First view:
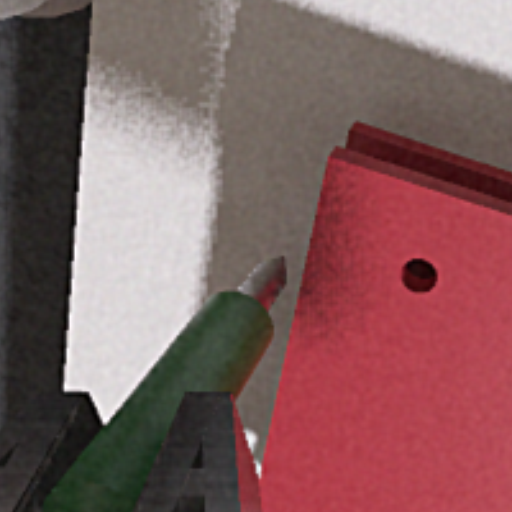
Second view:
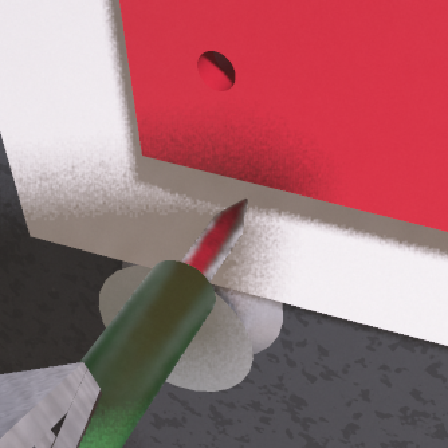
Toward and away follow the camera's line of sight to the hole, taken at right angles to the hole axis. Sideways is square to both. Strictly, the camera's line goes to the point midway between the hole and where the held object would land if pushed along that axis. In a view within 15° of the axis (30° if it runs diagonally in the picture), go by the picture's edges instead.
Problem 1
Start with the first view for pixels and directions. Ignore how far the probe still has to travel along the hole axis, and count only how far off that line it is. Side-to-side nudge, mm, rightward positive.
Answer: 20 mm

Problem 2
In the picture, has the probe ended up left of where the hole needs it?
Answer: Yes
